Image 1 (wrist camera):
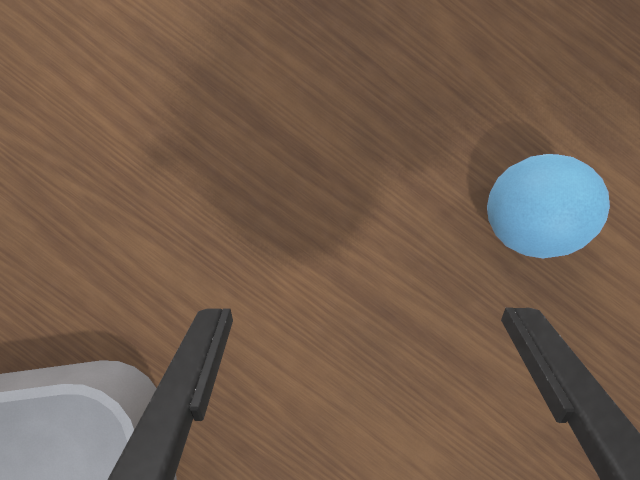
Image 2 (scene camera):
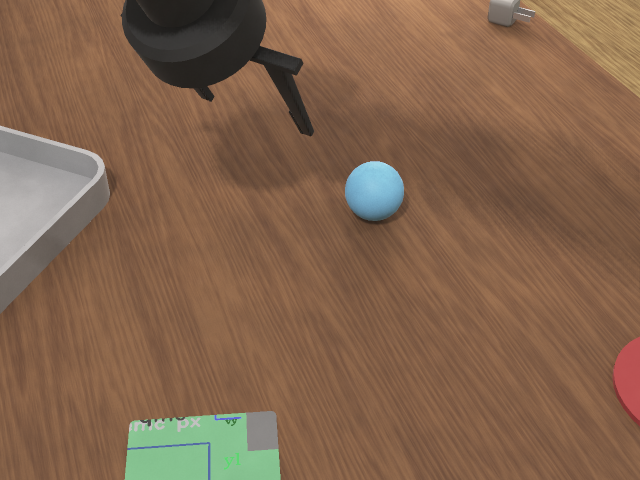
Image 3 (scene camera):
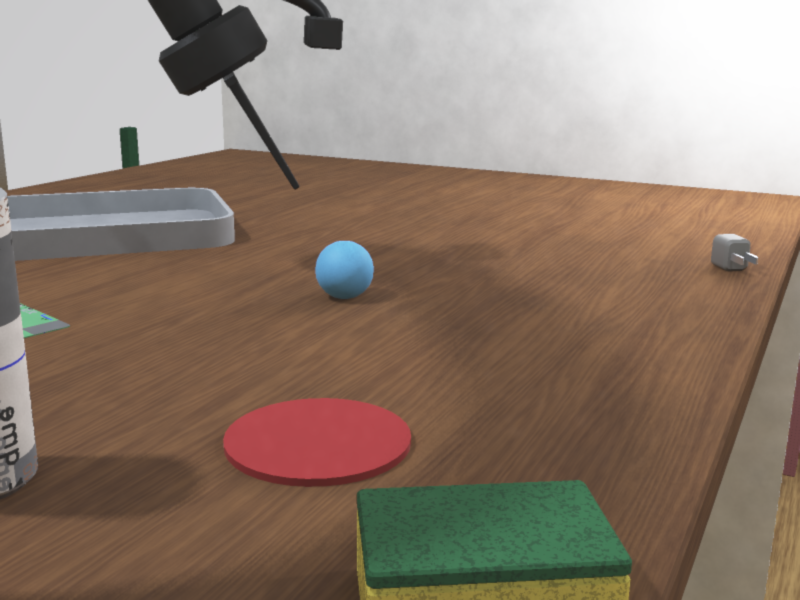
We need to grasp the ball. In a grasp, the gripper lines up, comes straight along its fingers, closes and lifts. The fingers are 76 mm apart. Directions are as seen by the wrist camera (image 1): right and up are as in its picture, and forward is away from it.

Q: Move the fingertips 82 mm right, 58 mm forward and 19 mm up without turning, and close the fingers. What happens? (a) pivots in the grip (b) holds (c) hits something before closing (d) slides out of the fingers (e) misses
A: d

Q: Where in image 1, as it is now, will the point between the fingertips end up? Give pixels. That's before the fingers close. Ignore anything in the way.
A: [534, 244]
